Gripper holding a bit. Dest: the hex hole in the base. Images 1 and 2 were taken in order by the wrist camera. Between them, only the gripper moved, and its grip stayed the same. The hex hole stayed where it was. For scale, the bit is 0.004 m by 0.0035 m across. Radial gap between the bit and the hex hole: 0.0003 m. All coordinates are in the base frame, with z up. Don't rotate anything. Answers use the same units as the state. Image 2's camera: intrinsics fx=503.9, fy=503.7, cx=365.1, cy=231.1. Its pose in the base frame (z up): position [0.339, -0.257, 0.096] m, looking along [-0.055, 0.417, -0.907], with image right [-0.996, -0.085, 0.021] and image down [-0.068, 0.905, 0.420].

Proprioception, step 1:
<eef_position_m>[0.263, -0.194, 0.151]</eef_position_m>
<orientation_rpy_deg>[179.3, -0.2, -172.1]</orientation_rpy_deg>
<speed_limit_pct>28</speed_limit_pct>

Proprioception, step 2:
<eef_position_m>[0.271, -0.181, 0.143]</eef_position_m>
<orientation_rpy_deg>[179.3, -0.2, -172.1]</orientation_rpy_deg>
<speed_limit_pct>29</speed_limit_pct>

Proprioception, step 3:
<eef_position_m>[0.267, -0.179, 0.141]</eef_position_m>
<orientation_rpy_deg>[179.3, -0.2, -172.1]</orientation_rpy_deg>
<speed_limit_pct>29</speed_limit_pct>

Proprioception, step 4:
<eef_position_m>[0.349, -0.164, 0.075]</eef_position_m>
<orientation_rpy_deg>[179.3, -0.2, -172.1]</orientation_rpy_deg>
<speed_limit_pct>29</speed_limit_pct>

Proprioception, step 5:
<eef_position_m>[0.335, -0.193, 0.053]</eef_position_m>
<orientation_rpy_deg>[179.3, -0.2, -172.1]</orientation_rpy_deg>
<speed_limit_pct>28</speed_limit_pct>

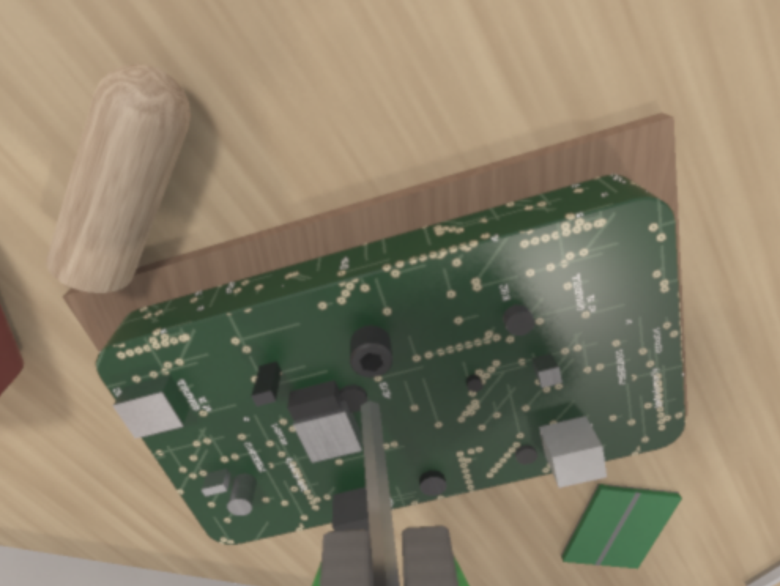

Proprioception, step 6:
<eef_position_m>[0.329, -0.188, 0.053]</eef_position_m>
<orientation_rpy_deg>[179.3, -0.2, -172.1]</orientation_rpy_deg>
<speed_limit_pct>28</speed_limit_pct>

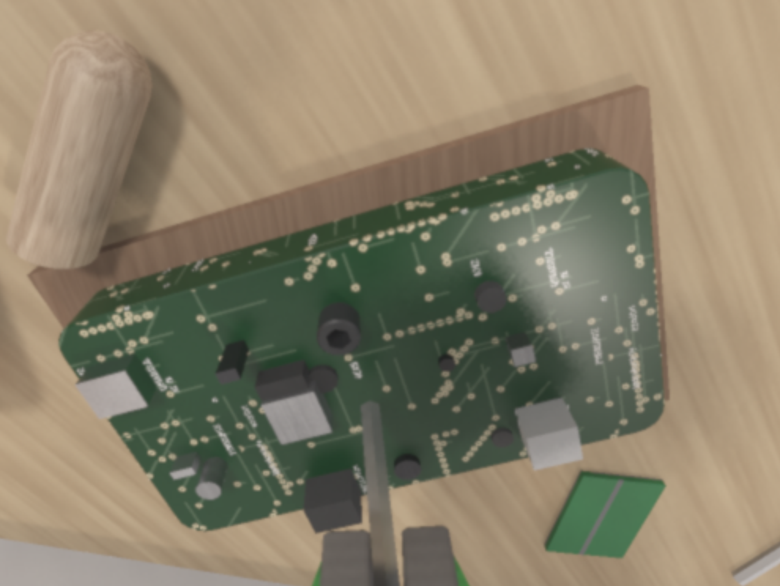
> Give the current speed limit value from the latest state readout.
28%
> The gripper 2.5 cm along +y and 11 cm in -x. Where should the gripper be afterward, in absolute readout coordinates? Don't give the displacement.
[0.219, -0.163, 0.053]
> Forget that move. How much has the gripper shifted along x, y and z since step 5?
[-0.006, 0.005, 0.000]
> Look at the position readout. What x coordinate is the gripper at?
0.329 m
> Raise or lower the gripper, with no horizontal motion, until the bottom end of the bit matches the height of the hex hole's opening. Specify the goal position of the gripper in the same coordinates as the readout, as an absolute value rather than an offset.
[0.329, -0.188, 0.053]
